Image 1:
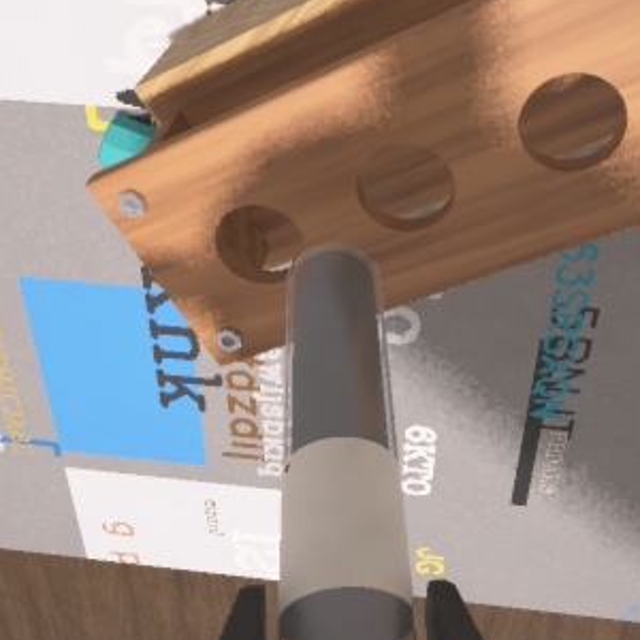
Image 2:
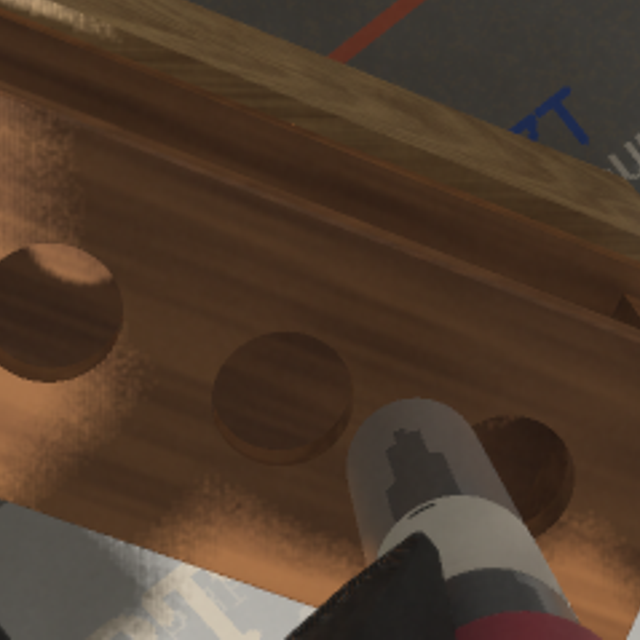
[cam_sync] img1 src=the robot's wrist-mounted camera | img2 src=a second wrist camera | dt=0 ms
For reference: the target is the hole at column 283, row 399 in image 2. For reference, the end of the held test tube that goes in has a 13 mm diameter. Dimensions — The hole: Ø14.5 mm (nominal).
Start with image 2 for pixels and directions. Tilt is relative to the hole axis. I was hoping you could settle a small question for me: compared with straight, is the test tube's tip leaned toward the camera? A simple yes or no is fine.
No
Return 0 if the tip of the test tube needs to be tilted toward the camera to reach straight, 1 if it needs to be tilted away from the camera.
0
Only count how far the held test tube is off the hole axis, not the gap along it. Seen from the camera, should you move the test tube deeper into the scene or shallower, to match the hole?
Shallower
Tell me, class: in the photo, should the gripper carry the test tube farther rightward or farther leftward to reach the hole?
It should carry it farther leftward.
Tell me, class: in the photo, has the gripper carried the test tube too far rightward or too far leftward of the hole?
It has carried it too far rightward.
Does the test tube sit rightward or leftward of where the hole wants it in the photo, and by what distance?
Rightward, 11.2 mm
